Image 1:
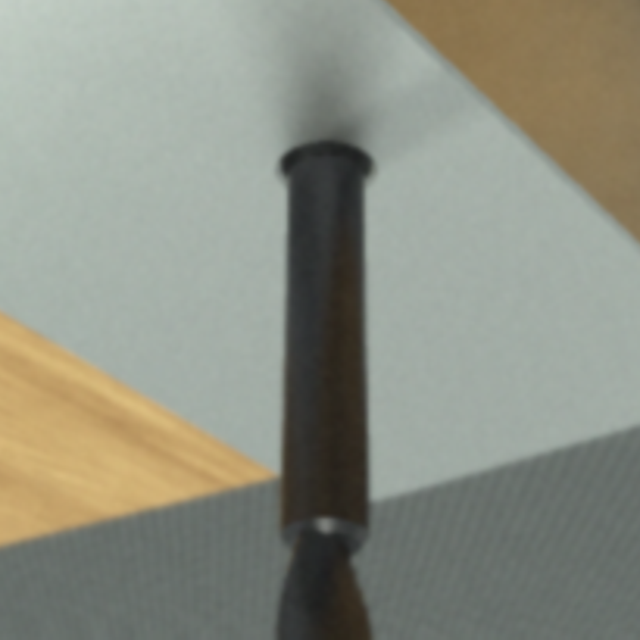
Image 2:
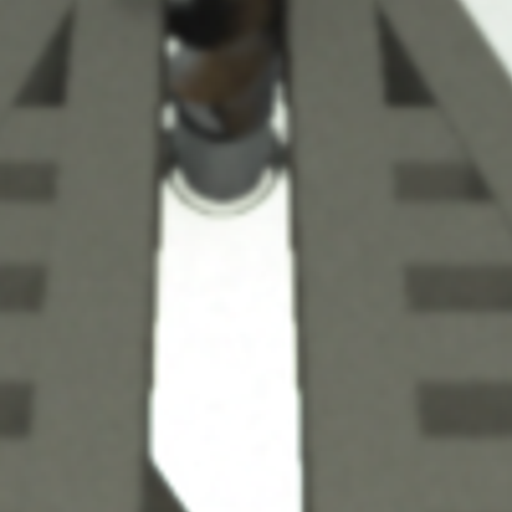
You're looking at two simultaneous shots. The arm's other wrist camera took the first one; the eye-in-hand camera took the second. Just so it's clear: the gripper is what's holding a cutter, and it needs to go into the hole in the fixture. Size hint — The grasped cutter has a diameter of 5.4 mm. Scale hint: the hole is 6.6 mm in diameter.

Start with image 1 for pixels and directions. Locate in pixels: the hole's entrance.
(326, 171)
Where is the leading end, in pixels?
(326, 171)
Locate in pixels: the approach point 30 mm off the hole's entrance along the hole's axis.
(326, 613)
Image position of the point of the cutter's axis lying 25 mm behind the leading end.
(324, 525)
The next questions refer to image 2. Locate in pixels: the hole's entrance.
(222, 155)
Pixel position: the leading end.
(222, 159)
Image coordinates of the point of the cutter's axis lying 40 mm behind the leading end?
(224, 34)
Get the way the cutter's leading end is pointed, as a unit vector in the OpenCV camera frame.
[0.00, 0.30, 0.95]
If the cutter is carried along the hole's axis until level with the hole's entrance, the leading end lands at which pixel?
(222, 159)
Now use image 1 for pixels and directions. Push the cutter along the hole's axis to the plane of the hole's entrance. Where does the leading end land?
(326, 169)
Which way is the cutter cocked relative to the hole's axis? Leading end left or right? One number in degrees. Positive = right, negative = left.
0
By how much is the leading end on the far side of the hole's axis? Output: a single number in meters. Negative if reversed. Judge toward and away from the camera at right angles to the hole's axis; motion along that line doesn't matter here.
-0.0002
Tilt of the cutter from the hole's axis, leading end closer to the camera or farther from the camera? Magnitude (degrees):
0°
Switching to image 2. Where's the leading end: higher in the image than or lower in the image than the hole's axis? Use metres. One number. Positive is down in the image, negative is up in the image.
+0.0002
